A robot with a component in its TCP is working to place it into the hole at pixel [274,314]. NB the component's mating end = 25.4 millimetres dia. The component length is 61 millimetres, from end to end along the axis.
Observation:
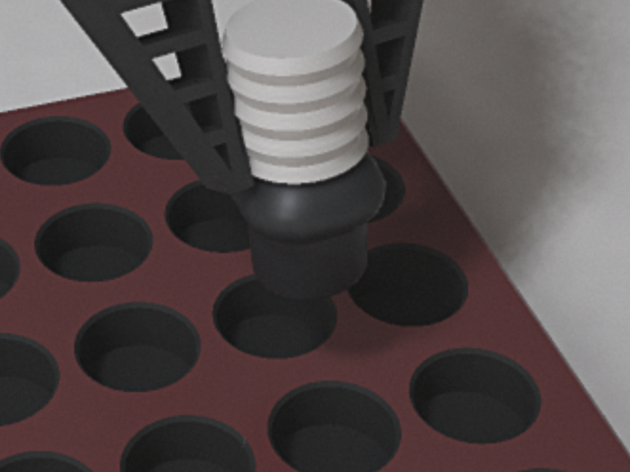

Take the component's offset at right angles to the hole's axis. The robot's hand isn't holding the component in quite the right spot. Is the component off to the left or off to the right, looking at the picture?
It's off to the right.

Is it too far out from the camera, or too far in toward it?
Too far in toward the camera, 12 mm.

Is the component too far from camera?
No

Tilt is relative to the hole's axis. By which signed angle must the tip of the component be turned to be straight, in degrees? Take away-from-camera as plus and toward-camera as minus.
+4°

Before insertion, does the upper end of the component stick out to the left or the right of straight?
left

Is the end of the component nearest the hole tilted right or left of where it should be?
right
